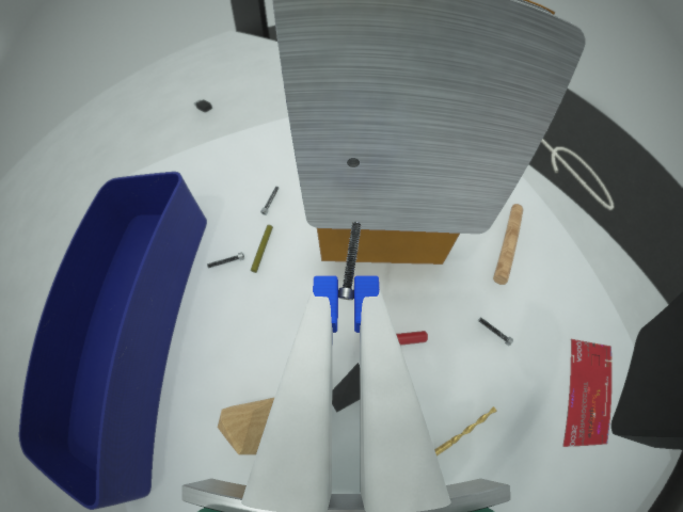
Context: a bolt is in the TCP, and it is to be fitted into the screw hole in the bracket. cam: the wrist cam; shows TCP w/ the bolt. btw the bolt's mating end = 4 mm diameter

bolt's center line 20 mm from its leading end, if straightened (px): (356, 267)
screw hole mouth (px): (353, 162)
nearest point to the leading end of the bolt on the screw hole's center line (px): (352, 183)
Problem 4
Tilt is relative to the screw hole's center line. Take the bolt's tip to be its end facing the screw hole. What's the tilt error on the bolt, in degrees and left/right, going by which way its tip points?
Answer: 7° right
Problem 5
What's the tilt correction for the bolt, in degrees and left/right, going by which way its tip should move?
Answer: 7° left
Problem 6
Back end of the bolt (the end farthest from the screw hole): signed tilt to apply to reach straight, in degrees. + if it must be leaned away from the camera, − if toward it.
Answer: -15°
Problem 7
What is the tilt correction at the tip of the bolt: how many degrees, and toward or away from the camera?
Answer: 15° away from the camera
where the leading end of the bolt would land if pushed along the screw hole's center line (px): (357, 202)
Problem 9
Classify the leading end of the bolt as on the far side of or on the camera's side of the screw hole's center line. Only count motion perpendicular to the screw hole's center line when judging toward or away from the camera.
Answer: far side
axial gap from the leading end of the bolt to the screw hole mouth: 11.0 mm
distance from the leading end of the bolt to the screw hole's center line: 22.5 mm
